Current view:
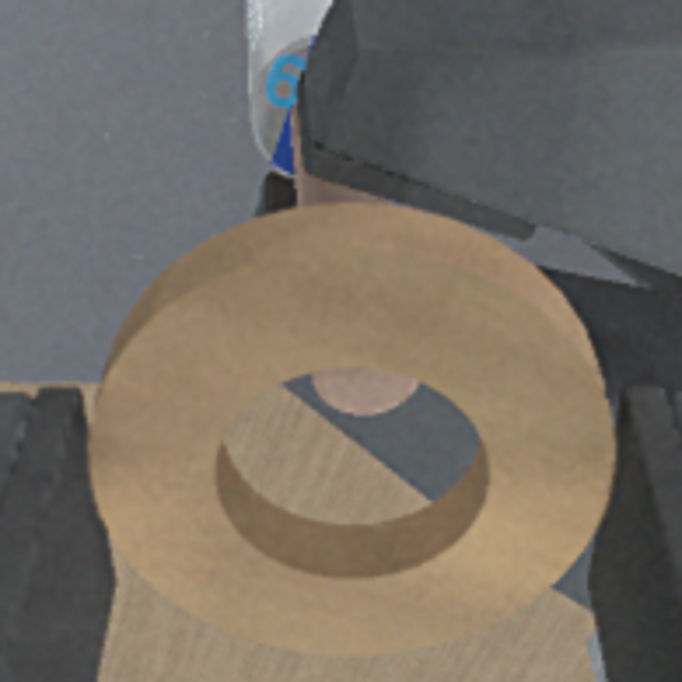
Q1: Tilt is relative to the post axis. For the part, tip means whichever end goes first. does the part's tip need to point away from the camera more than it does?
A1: no
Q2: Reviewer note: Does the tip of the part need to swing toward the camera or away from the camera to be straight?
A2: The tip needs to swing 2.3° toward the camera.
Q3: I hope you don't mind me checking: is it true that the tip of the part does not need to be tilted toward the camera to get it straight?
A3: No
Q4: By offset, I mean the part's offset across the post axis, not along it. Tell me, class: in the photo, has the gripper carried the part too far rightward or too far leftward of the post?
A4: It has carried it too far leftward.
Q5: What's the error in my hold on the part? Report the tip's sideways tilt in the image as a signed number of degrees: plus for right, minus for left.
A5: 4.0°
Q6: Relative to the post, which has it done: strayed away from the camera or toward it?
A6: toward
